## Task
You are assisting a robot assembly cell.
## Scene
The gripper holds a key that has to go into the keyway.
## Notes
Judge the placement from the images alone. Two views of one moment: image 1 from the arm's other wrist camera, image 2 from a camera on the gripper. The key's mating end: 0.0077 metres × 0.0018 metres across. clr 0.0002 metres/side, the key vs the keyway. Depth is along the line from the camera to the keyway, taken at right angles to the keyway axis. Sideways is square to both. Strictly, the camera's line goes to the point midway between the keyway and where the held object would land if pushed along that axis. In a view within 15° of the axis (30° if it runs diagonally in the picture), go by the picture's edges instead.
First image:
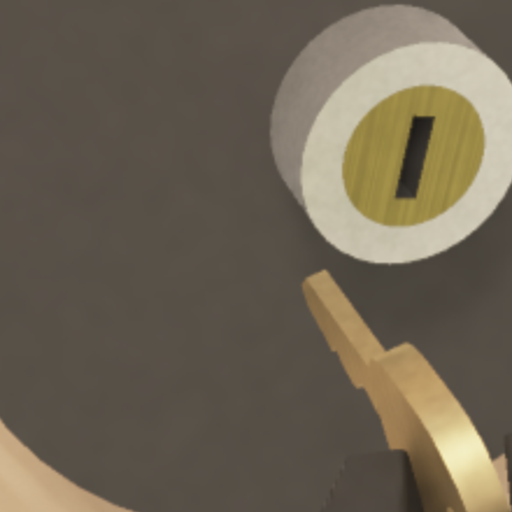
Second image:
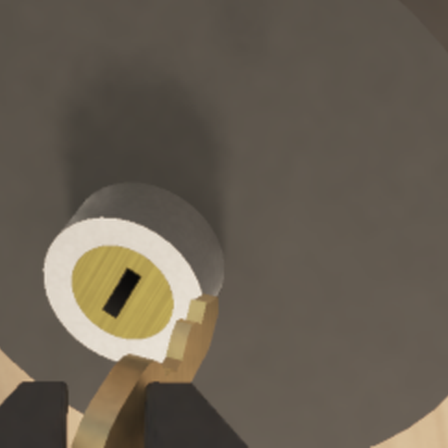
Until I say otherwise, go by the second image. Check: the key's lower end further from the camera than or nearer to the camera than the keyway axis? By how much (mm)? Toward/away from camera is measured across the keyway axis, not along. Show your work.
The second image: tip at (210, 303), keyway at (121, 293)
The first image: tip at (314, 291), keyway at (414, 158)
Let g be the gap along the axis, d the offset away from the second image's camera, and s the offset to the right in the second image
s ≈ 9.7 mm
In the second image it looks -4.6 mm out along the axis: 0.66 g + 0.75 d - 0.04 s = -4.6
In the first image it looks 2.8 mm out along the axis: 0.57 g - 0.56 d - 0.6 s = 2.8
Solving: g = 5.2 mm, d = -10.1 mm
Answer: 10.1 mm nearer

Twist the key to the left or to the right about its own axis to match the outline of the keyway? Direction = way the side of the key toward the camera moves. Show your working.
Across its tip, its midline runs from (203, 301) to (218, 305)
Matched to the keyway, that would run from (204, 299) to (217, 308)
So it's rolled about 26° to the left
Answer: Right
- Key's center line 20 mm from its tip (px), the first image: (404, 419)
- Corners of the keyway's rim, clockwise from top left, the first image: (412, 115), (435, 116), (415, 199), (393, 198)
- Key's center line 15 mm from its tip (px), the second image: (164, 384)
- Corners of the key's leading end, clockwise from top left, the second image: (203, 293), (218, 297), (218, 313), (203, 310)
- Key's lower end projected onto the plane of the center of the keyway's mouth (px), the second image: (223, 278)
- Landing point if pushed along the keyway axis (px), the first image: (295, 262)

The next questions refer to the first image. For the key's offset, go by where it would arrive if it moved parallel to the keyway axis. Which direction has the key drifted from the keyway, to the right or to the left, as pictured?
It has drifted to the left.

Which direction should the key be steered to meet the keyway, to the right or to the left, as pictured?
It should be steered to the right.

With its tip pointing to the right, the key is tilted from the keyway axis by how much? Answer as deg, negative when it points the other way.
-1
